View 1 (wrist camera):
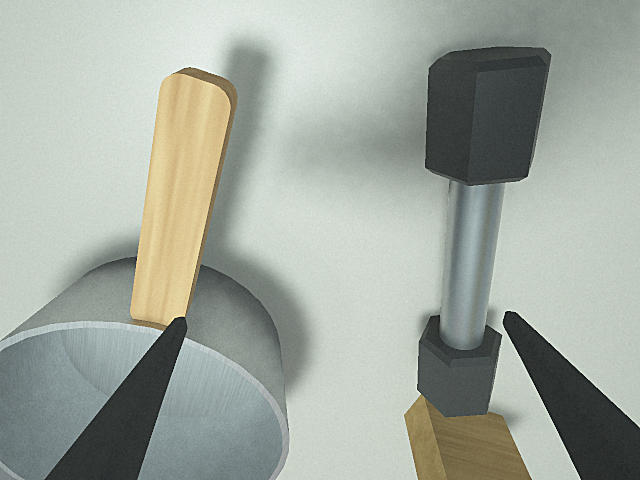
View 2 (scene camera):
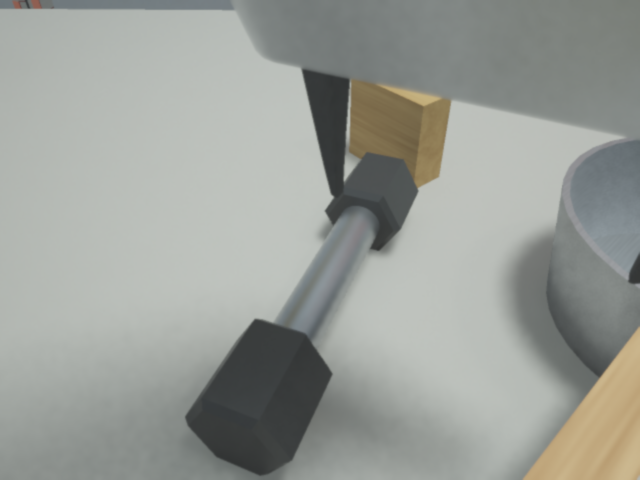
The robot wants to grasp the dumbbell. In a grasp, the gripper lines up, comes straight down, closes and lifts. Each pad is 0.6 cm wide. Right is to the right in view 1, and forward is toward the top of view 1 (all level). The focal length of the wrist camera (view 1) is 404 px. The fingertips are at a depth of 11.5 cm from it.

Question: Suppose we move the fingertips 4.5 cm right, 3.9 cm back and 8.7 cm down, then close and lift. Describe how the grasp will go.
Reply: It's held firmly, and lifts cleanly.

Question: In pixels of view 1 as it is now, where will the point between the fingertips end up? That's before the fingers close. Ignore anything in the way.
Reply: (417, 263)

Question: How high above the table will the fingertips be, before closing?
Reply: 1.7 cm
